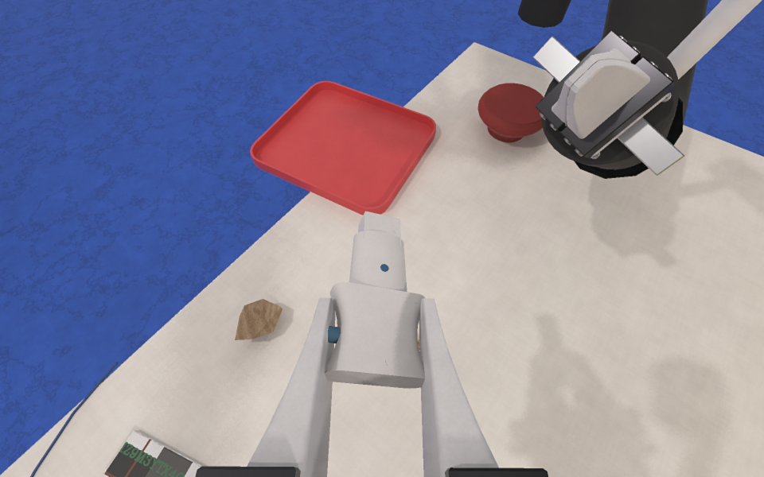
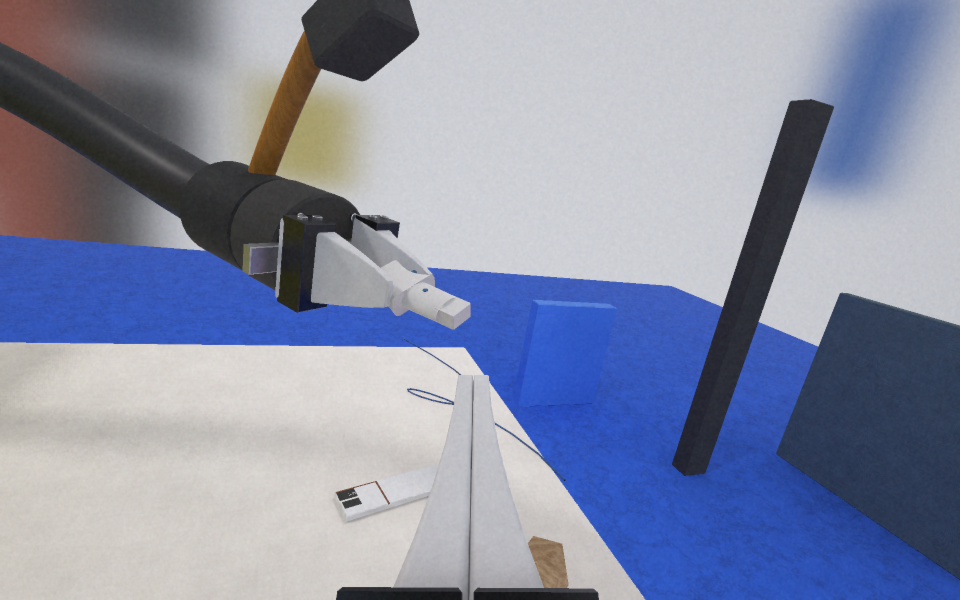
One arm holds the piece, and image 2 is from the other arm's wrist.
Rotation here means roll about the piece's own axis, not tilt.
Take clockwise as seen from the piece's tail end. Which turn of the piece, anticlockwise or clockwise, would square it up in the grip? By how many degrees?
Anticlockwise, 19.3°
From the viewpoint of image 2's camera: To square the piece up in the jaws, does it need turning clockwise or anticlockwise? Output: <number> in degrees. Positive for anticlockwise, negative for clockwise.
-19.3
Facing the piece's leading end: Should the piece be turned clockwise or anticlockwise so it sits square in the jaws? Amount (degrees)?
Clockwise, 19.3°
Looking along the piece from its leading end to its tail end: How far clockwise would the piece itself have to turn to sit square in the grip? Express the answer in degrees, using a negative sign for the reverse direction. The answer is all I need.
19.3
